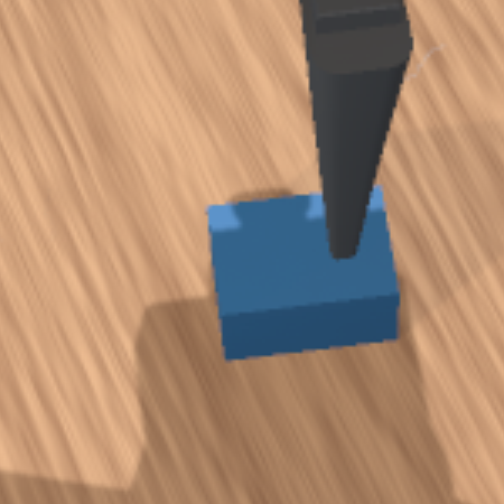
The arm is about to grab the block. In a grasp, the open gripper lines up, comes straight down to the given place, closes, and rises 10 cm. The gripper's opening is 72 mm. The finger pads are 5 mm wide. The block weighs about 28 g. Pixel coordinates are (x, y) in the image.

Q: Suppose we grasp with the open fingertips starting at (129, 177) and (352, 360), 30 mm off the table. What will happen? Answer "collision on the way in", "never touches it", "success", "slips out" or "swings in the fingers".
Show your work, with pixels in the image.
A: Way in: clear.
Between the pads: nothing. They close 5 mm short of it.
Answer: never touches it
